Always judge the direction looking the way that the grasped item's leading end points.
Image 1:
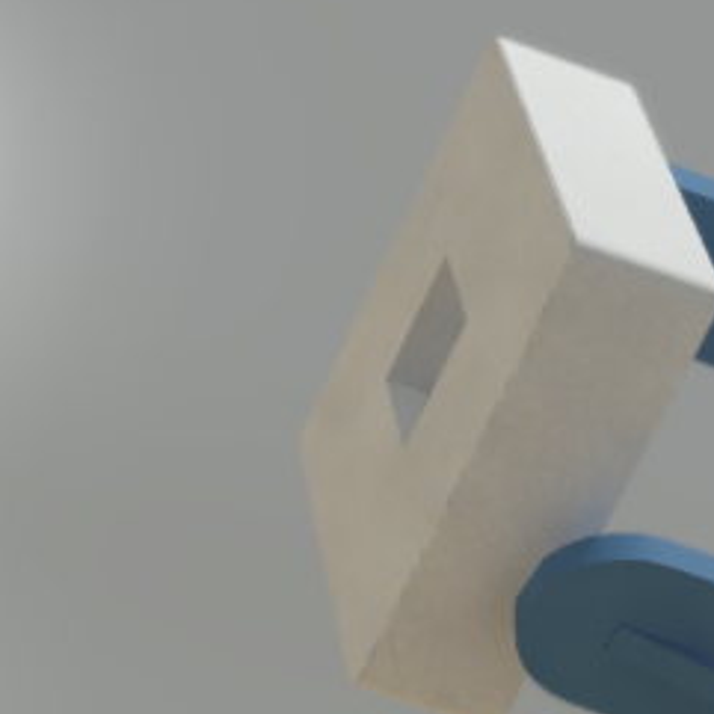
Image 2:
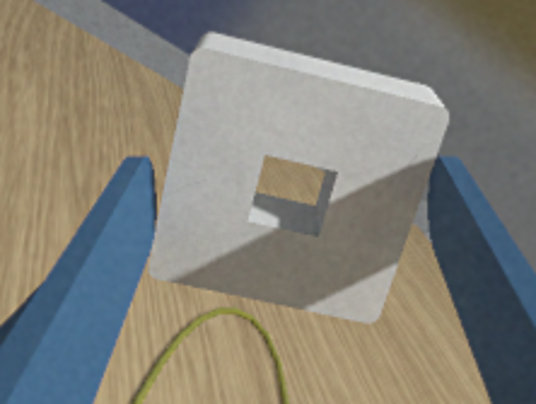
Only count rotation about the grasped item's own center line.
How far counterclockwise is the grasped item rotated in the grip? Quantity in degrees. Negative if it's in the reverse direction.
-14

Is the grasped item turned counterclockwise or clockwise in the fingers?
Clockwise
